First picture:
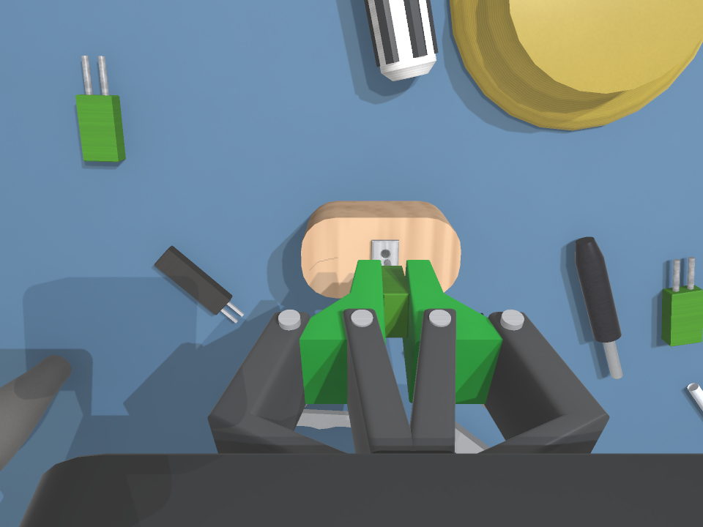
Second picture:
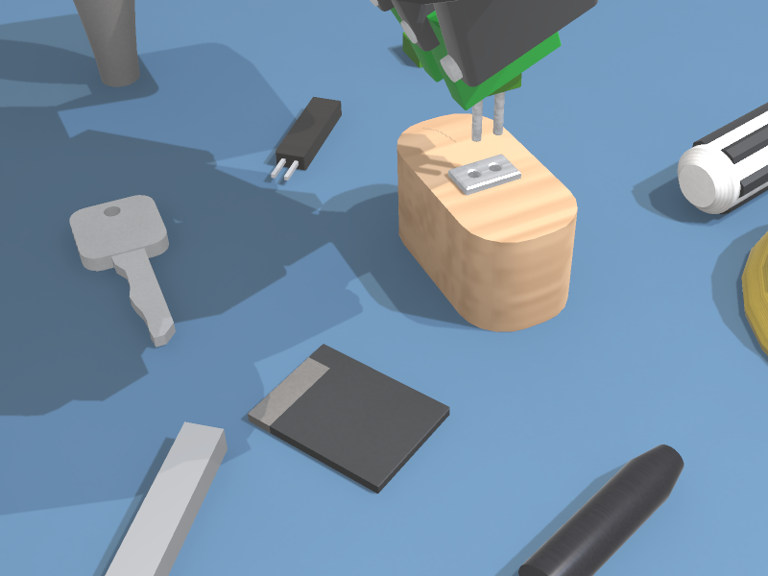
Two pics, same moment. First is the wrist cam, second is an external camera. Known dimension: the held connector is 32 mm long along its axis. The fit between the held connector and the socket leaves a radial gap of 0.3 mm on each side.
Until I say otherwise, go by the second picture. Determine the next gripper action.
It's lined up and straight, so slide it straight in.
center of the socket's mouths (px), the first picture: (385, 262)
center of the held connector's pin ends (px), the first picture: (387, 270)
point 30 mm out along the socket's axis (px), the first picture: (392, 300)
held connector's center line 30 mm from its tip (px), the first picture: (395, 313)
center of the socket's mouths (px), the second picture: (484, 170)
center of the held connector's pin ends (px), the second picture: (487, 135)
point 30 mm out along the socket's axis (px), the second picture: (489, 43)
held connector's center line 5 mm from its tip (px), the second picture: (488, 115)
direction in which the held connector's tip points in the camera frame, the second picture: [0.03, 0.75, 0.66]
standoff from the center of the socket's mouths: 8.6 mm
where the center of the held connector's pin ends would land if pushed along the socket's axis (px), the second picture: (485, 169)
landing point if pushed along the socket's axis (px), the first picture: (385, 261)
